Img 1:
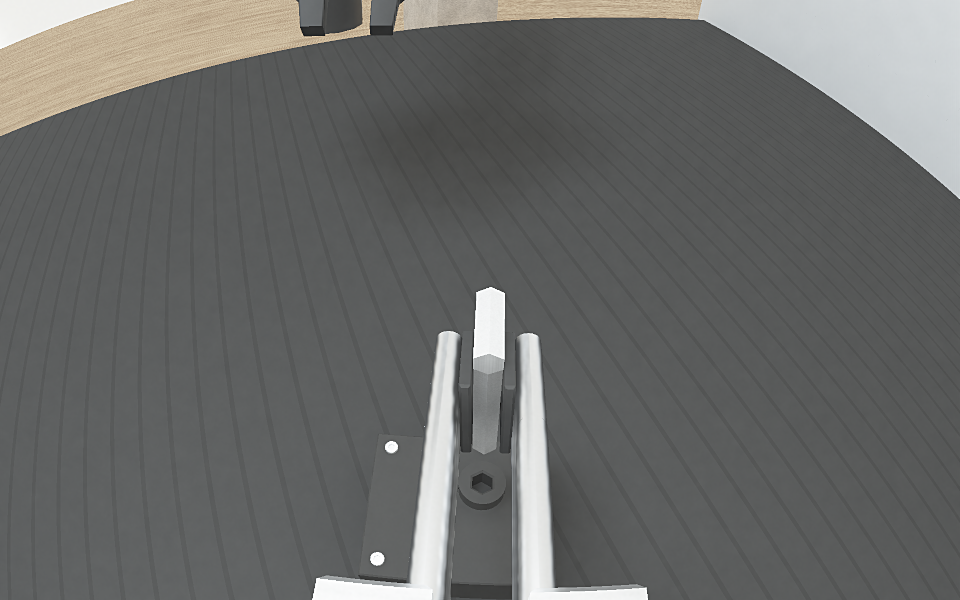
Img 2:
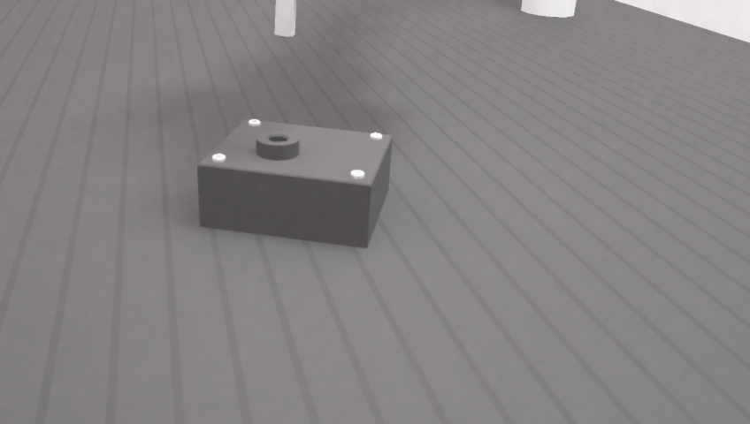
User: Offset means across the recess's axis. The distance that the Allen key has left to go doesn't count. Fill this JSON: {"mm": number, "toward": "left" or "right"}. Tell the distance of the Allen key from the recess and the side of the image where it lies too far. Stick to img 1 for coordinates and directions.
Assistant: {"mm": 0.7, "toward": "left"}

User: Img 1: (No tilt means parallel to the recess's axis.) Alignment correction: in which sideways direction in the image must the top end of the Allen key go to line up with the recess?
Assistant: Right

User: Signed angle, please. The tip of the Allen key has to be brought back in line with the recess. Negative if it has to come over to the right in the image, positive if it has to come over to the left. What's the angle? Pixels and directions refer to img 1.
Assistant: 2°

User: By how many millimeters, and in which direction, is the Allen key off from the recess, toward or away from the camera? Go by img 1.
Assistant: 4.0 mm toward the camera

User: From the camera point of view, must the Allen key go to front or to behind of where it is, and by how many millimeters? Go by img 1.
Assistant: To behind, 4.0 mm

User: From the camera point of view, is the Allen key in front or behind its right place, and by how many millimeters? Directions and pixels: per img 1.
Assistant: In front, 4.0 mm
